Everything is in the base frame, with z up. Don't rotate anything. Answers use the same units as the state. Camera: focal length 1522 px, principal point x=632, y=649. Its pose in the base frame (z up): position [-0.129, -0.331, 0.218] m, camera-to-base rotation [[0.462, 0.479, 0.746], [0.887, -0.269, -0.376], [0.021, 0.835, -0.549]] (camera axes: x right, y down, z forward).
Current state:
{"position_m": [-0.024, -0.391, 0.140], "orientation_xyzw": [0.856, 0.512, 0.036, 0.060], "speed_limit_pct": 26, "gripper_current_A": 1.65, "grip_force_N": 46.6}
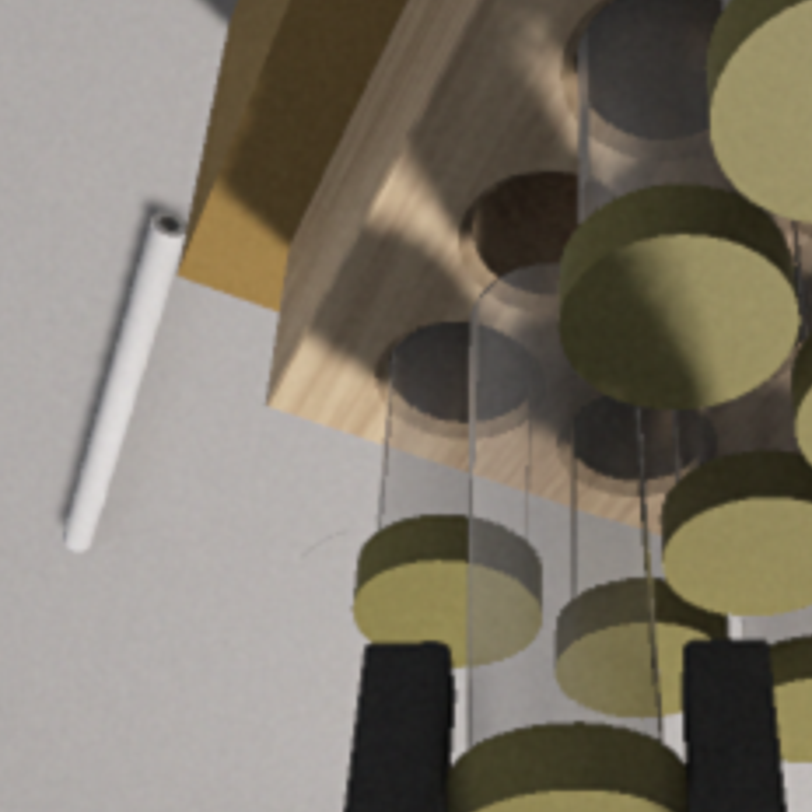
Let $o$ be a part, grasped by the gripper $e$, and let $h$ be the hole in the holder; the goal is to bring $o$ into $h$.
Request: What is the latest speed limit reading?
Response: 26%
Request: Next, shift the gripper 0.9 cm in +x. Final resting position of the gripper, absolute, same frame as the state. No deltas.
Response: [-0.015, -0.391, 0.140]
